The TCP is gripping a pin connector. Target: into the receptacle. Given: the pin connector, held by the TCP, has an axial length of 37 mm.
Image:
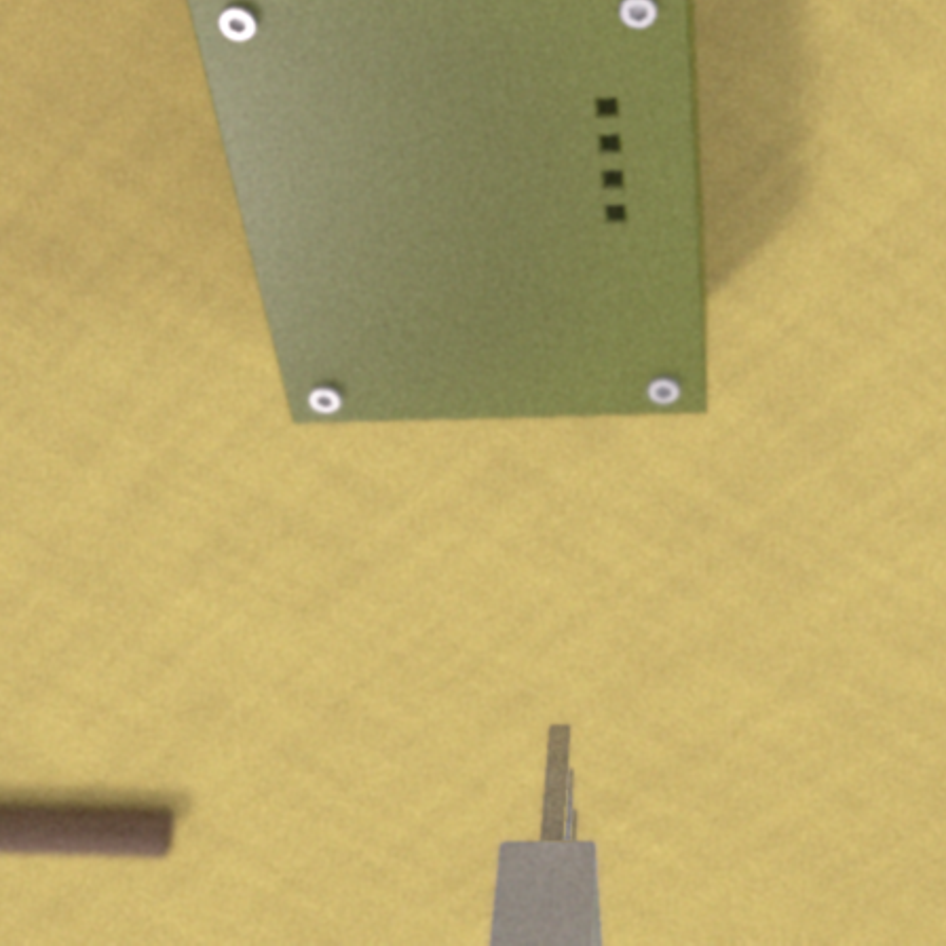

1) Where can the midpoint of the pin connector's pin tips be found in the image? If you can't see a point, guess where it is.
[565, 794]
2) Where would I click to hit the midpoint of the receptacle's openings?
[611, 162]
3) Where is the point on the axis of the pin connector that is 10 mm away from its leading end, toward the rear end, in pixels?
[556, 930]
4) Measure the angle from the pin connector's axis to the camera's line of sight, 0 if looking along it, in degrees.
58°
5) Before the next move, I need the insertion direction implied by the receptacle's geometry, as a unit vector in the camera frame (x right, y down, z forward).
[0.00, -0.57, 0.82]
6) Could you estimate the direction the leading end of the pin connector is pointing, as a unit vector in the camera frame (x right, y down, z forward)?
[-0.01, -0.58, 0.82]
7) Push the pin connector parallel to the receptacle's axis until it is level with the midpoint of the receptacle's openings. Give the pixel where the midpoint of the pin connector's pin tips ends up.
[617, 135]
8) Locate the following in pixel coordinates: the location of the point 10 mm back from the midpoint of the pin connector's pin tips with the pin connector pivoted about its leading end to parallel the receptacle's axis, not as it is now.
[555, 929]
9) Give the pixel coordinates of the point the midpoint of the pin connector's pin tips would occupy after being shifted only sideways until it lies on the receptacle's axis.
[557, 824]
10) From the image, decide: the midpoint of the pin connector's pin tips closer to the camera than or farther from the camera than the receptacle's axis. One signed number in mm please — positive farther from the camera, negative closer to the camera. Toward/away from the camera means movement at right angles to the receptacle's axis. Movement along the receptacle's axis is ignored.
-3.8
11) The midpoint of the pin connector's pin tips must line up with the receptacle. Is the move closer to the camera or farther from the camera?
farther
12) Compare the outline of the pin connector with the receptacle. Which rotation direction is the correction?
Counterclockwise
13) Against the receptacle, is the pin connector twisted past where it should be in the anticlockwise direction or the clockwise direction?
clockwise
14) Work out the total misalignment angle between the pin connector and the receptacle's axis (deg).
1°
